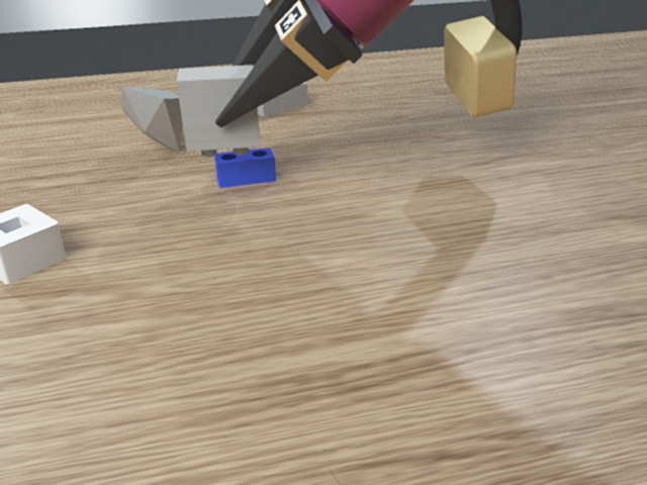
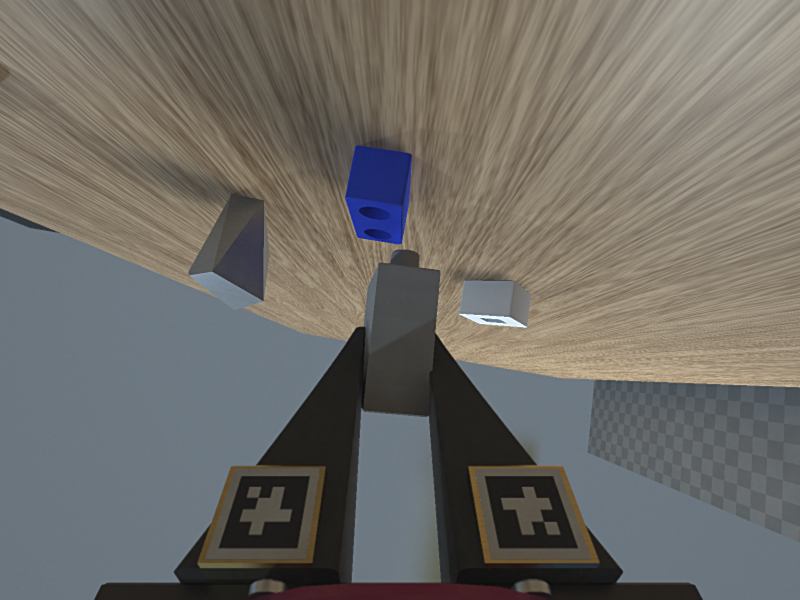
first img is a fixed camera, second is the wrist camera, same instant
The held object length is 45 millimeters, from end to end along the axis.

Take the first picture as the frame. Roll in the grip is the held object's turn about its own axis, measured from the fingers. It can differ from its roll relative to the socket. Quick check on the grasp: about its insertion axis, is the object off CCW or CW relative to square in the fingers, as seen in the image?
CW

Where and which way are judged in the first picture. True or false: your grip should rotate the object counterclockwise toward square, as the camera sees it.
True

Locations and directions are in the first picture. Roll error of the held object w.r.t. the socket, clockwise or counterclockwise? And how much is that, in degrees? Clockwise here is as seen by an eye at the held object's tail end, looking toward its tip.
8.8 deg clockwise

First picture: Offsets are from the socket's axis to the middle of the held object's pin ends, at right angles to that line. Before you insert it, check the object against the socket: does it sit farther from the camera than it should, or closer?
Closer

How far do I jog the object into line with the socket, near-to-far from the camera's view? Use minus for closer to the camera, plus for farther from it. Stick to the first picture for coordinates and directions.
+9.4 mm

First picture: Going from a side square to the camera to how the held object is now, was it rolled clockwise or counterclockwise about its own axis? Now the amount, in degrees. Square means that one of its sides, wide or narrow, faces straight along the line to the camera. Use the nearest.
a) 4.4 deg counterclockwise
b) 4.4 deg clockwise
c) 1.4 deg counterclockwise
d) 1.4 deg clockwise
b

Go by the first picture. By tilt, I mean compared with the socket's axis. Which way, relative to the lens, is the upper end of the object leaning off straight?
Toward the lens

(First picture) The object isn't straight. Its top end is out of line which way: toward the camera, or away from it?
toward
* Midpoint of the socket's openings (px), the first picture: (244, 155)
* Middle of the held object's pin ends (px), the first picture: (225, 152)
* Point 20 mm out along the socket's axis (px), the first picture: (241, 121)
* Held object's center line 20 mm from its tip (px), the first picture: (221, 118)
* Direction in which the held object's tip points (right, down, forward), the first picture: [0.02, 0.82, 0.57]
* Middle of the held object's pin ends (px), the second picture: (401, 259)
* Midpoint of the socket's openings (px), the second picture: (376, 224)
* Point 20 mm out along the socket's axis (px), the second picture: (364, 291)
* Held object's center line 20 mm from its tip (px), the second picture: (394, 322)
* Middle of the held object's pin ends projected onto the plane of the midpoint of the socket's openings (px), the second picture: (404, 240)
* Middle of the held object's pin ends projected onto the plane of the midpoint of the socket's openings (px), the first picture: (226, 163)
